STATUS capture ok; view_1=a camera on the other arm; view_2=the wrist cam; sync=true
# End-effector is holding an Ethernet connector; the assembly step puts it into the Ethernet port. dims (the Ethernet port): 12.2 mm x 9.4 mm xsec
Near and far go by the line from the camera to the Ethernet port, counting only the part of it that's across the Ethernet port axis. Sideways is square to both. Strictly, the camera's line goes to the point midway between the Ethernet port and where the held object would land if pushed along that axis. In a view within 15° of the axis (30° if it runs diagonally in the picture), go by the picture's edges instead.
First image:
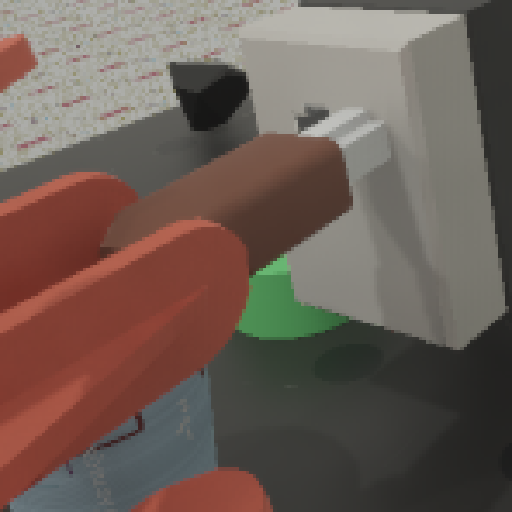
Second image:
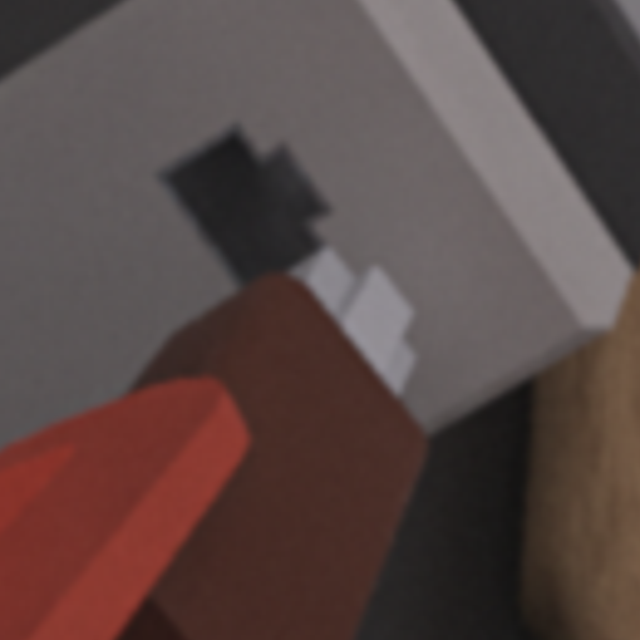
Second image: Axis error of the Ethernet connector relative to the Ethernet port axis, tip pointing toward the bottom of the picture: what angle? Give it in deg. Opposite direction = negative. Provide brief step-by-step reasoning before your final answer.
Tip at (341, 321)
30 mm back along its center line: (244, 492)
If it were straight, that would be at (226, 470)
The difference has a component of 23.1 px toward the bottom of the picture
At about 13.78 px/mm, that's 23.1 / 13.78 = 1.7 mm
Its rear end leans asin(1.7 / 30) = 3° that way, so its tip points toward the top of the picture
So: -3
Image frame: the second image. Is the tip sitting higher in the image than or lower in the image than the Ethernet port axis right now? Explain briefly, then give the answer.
Tip at (341, 321), Ethernet port at (245, 216)
Gap along the axis ≈ 0.7 mm
Pushed straight in, it lands at (343, 318)
Its miss has a component of 102.0 px toward the bottom of the picture
Scale that way ≈ 11.75 px/mm
Offset = 102.0 / 11.75 = 8.7 mm
So: lower
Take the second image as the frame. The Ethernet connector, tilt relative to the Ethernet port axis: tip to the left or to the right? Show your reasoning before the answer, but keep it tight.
Tip at (341, 321)
30 mm back along its center line: (244, 492)
If it were straight, that would be at (226, 470)
The difference has a component of 15.3 px to the right
At about 14.85 px/mm, that's 15.3 / 14.85 = 1.0 mm
Its rear end leans asin(1.0 / 30) = 2° that way, so its tip points to the left
So: left
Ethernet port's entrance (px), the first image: (322, 137)
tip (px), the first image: (363, 137)
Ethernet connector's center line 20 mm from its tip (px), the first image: (287, 182)
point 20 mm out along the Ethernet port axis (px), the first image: (242, 179)
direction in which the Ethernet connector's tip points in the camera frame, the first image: [0.56, -0.35, 0.75]
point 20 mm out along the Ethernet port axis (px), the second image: (159, 295)
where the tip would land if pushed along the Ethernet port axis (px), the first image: (366, 135)
